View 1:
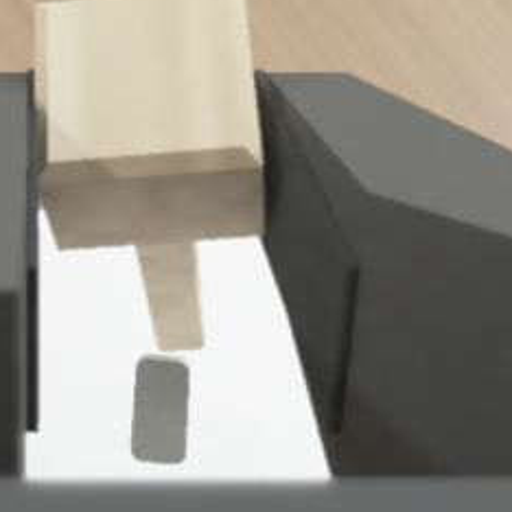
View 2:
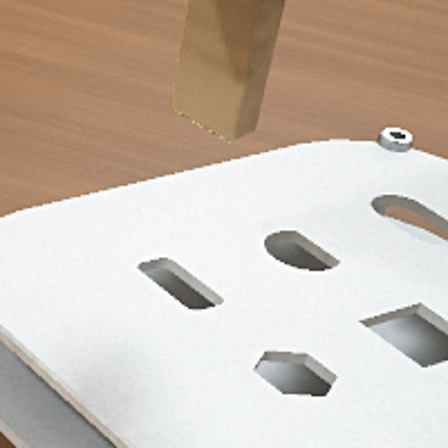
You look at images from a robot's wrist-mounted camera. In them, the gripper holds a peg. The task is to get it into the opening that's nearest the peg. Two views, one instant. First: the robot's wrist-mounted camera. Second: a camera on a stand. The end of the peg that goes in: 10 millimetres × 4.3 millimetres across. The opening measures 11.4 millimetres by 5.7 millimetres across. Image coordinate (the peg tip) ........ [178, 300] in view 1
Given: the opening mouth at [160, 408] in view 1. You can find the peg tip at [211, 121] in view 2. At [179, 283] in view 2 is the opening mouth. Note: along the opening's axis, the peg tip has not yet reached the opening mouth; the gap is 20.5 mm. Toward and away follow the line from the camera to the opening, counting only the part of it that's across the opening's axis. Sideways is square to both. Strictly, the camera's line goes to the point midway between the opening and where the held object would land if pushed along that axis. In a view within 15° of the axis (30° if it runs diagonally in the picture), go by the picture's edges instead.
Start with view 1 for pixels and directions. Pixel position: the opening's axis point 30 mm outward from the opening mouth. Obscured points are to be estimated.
[182, 286]
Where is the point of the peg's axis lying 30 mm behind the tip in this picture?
[149, 125]
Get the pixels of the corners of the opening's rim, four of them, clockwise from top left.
[136, 352], [191, 357], [186, 466], [129, 461]
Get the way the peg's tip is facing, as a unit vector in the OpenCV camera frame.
[0.16, 0.51, 0.84]
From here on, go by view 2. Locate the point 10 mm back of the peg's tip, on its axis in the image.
[227, 43]
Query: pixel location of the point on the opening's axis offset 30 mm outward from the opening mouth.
[252, 55]
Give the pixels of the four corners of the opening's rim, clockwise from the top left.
[132, 264], [167, 255], [228, 302], [192, 312]
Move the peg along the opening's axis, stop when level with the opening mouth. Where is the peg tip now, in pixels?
[165, 271]
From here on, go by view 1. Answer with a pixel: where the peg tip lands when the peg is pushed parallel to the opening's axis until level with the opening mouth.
[164, 380]
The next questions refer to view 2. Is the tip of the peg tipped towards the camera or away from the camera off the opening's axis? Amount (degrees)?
Away, 6 deg
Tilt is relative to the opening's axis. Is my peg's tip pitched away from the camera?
Yes.
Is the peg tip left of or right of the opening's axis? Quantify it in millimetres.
Left, 2.1 mm
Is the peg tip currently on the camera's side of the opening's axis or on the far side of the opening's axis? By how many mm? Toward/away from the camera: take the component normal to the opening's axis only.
Far side, 2.1 mm
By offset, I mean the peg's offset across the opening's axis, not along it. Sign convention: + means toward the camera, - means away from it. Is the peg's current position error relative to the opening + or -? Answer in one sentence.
The error is -.
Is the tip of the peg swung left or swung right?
It's swung right.
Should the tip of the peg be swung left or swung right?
It should be swung left.
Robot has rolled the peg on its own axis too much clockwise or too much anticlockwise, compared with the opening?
anticlockwise
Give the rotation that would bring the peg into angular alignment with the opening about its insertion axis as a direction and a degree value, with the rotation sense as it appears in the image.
clockwise 6 deg
